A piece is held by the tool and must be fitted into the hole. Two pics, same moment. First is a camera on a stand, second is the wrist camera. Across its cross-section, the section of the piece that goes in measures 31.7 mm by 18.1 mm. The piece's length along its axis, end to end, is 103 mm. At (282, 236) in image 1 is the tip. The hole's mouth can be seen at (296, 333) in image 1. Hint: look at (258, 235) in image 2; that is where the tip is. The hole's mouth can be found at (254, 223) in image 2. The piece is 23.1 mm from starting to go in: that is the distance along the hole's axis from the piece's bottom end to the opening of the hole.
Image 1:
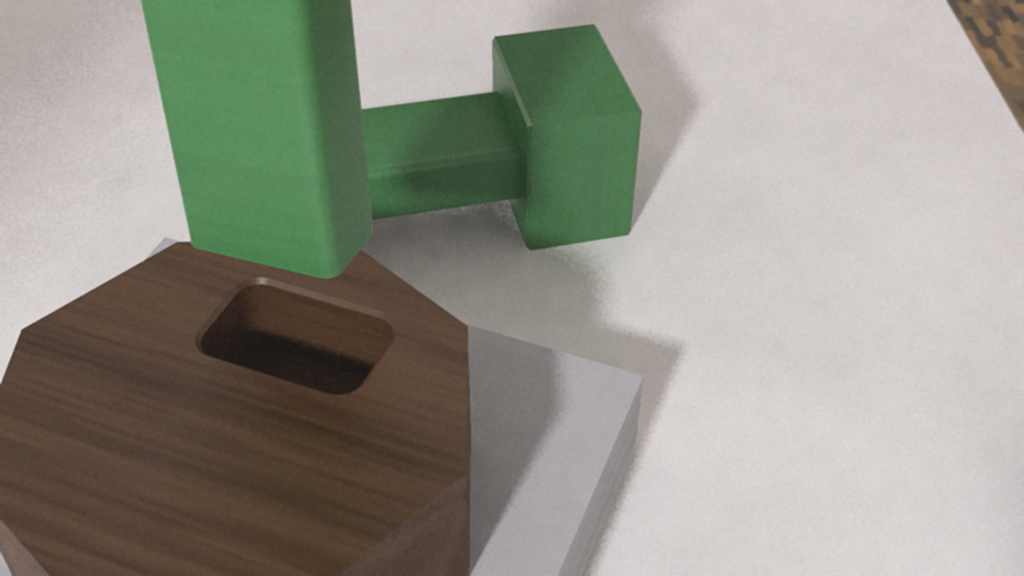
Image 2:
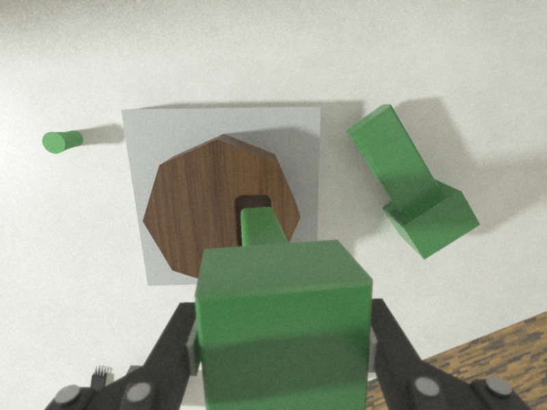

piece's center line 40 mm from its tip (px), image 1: (253, 44)
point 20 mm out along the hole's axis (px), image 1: (284, 260)
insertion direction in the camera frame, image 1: [-0.01, 0.73, 0.69]
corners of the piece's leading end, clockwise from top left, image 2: (240, 208), (273, 206), (275, 260), (243, 262)
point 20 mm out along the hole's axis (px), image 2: (253, 235)
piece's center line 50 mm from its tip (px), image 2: (267, 274)
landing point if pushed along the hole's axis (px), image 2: (258, 220)
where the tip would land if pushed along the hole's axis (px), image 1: (296, 322)

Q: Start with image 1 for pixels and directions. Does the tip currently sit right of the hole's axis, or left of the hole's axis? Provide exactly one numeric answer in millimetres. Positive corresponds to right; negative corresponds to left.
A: 0

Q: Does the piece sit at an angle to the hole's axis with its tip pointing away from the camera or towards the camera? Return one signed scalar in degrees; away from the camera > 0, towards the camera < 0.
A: -6

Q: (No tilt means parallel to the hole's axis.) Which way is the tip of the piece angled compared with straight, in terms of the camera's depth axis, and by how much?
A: Toward the camera, 6°

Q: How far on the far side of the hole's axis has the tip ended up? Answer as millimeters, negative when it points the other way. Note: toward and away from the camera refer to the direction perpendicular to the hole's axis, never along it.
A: 3
